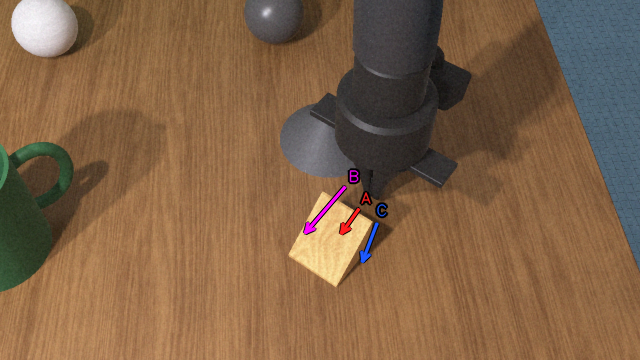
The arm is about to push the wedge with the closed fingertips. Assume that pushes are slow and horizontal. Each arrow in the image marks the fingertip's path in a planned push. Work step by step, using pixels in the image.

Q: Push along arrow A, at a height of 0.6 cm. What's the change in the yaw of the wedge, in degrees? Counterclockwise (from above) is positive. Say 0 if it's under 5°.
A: Center of mass: (334, 237)
Path: (358, 209) to (341, 232)
Looking along the push, its line passes 0.1 cm left of the center of mass.
That leaves almost no lever to turn it.
Answer: 0
